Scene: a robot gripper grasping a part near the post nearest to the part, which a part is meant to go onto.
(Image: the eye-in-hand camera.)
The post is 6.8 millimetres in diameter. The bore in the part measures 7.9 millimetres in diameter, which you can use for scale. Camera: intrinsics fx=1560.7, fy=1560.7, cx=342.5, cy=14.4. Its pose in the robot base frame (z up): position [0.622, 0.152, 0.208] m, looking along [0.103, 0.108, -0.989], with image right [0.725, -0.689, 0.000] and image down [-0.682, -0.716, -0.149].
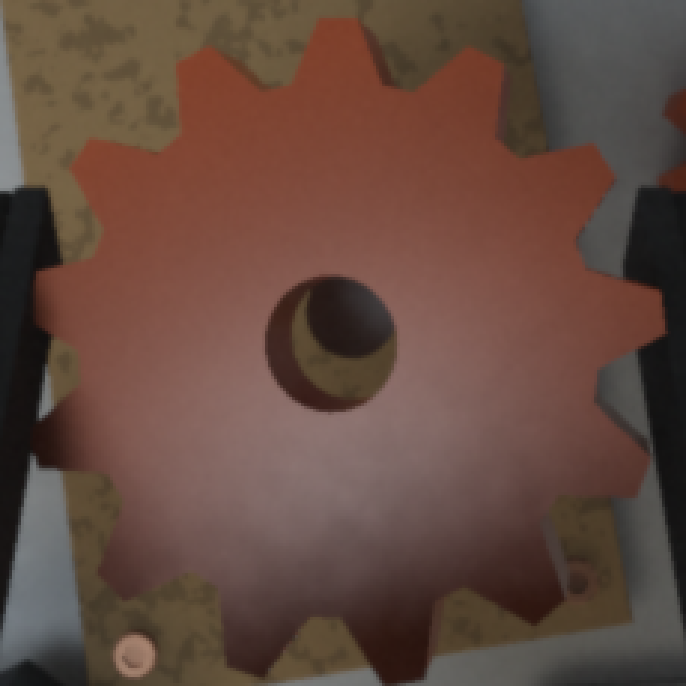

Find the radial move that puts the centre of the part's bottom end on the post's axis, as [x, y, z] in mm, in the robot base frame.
[0.6, 0.6, 0.0]
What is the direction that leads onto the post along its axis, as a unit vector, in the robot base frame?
[0.00, 0.00, -1.00]
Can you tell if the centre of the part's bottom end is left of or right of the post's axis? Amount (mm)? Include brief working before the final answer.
Leading end at x=352, y=335, post at x=351, y=311
Gap along the axis ≈ 17.0 mm
Pushed straight on, it lands at x=351, y=323
Its miss has a component of 0.7 px left
Scale that way ≈ 13.4 px/mm
Offset = 0.7 / 13.4 = 0.1 mm
Answer: 0.1 mm left
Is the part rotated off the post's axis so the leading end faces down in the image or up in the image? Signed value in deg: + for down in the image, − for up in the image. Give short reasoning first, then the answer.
Leading end at x=352, y=335
10 mm back along its center line: x=325, y=345
If it were straight, that would be at x=353, y=344
The difference has a component of 1.2 px down in the image
At about 17.74 px/mm, that's 1.2 / 17.74 = 0.1 mm
Its back end leans asin(0.1 / 10) = 1° that way, so its leading end points up in the image
Answer: -1
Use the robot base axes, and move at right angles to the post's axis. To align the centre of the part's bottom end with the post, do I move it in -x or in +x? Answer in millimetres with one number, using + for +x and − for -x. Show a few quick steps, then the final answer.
Move right ≈ 0.0 mm, along [0.72, -0.69, 0.00]
Move down in the image ≈ -0.8 mm, along [-0.69, -0.72, 0.00]
x: 0.0 × 0.72 + -0.8 × -0.69 = 0.6 mm
Answer: 0.6
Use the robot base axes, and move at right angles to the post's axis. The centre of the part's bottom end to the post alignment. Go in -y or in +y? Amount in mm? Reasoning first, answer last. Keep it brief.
Move right ≈ 0.0 mm, along [0.72, -0.69, 0.00]
Move down in the image ≈ -0.8 mm, along [-0.69, -0.72, 0.00]
y: 0.0 × -0.69 + -0.8 × -0.72 = 0.6 mm
Answer: 0.6 mm +y
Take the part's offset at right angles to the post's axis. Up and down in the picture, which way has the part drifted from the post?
Down
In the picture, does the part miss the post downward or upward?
It misses downward in the picture.
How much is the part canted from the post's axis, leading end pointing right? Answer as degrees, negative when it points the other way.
9
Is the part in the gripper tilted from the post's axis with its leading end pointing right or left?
right
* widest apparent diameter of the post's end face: 93 px
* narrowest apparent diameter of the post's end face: 91 px
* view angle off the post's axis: 2 degrees
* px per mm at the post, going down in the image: 13.6
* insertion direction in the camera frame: [0.00, 0.15, 0.99]
